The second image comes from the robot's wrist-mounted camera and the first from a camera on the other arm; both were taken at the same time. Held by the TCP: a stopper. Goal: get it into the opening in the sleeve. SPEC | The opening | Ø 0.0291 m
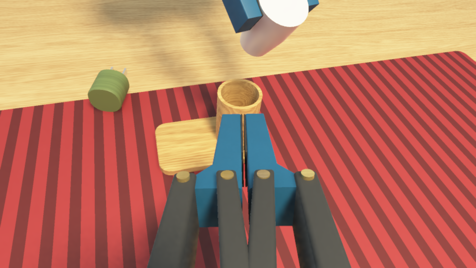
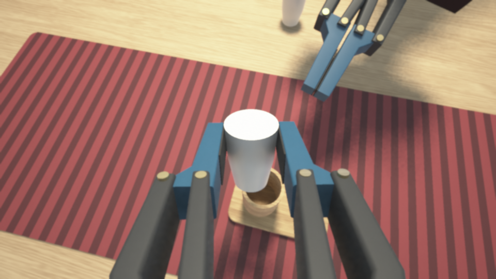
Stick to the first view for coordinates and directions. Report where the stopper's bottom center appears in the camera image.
[254, 42]

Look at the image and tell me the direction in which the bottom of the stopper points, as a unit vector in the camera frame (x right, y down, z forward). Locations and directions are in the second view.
[0.00, 0.80, 0.60]

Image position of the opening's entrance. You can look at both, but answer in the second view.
[263, 186]

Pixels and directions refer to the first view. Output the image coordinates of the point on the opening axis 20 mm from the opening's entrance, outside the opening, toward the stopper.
[242, 71]

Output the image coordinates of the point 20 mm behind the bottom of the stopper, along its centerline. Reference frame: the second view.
[251, 156]

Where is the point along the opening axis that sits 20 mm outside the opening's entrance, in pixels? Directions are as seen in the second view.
[264, 180]

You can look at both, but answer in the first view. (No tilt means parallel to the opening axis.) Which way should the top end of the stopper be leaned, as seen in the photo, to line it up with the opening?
Left

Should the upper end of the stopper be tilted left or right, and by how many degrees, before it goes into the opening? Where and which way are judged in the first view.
Left, 17 degrees

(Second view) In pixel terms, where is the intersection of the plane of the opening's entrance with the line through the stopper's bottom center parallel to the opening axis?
[250, 192]

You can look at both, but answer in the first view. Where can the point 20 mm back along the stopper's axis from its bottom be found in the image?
[266, 26]

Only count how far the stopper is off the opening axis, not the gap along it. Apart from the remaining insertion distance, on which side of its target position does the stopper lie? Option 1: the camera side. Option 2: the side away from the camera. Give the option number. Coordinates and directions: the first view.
2

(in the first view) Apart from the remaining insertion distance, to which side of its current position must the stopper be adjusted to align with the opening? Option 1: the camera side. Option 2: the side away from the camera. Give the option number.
1

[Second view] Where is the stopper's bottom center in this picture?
[250, 179]

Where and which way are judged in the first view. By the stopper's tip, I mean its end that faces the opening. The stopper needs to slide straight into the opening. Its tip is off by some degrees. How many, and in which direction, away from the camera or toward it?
25 degrees, away from the camera.

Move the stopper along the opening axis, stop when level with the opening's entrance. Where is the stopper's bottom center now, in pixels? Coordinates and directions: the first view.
[248, 85]

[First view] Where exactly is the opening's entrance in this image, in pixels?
[240, 93]
